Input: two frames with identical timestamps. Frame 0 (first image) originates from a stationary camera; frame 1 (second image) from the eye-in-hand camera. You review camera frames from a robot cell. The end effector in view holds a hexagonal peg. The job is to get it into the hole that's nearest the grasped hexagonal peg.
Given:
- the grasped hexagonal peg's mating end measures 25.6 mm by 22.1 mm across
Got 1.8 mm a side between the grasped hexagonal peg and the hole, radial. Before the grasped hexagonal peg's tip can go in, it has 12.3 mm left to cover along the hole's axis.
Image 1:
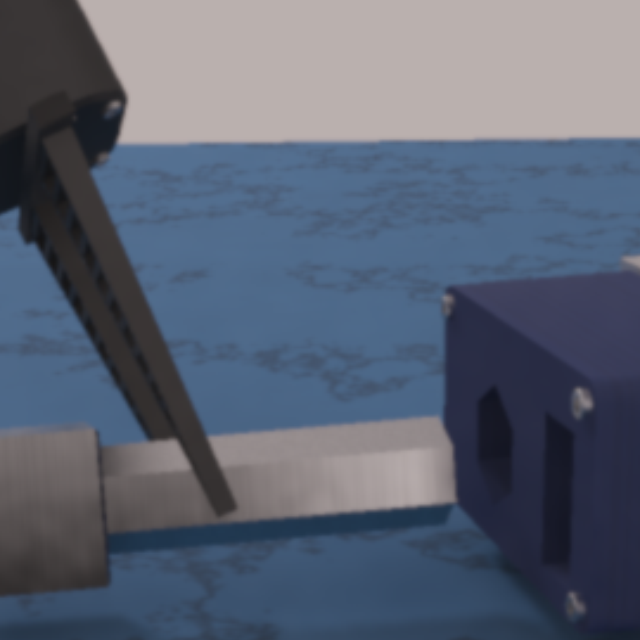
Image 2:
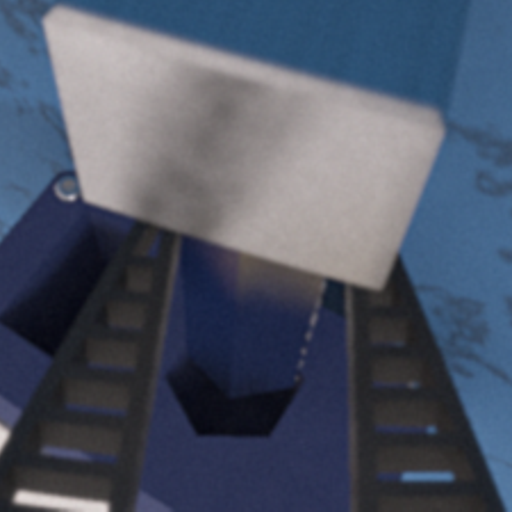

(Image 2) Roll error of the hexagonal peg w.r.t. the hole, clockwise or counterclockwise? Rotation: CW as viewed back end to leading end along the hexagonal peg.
counterclockwise
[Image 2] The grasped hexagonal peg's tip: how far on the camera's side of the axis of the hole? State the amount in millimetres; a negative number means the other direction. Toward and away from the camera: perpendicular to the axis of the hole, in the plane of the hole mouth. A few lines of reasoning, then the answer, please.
Image 2: leading end at (249, 341), hole at (234, 378)
Image 1: leading end at (441, 470), hole at (494, 445)
Let g be the gap along the axis, d the offset away from image 2's camera, and s the offset to the right in image 2
s ≈ 2.9 mm
In image 2 it looks 7.6 mm out along the axis: 0.29 g + 0.96 d - 0.02 s = 7.6
In image 1 it looks 12.3 mm out along the axis: 0.96 g - 0.06 d + 0.29 s = 12.3
Solving: g = 12.2 mm, d = 4.3 mm
Final answer: -4.3
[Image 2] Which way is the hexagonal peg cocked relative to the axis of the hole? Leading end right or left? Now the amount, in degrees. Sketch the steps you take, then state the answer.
Leading end at (249, 341)
50 mm back along its center line: (262, 233)
If it were straight, that would be at (255, 232)
The difference has a component of 7.2 px right
At about 6.58 px/mm, that's 7.2 / 6.58 = 1.1 mm
Its back end leans asin(1.1 / 50) = 1° that way, so its leading end points left
Final answer: left, 1°
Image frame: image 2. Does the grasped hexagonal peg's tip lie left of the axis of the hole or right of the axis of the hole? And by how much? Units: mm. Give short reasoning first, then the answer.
Leading end at (249, 341), hole at (234, 378)
Gap along the axis ≈ 12.3 mm
Pushed straight in, it lands at (248, 360)
Its miss has a component of 13.7 px right
Scale that way ≈ 4.77 px/mm
Offset = 13.7 / 4.77 = 2.9 mm
Final answer: right, 2.9 mm
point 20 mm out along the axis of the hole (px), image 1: (409, 453)
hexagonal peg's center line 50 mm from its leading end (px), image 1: (228, 489)
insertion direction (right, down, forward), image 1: [1.00, -0.09, 0.03]
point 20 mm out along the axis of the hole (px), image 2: (234, 348)
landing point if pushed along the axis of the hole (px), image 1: (493, 466)
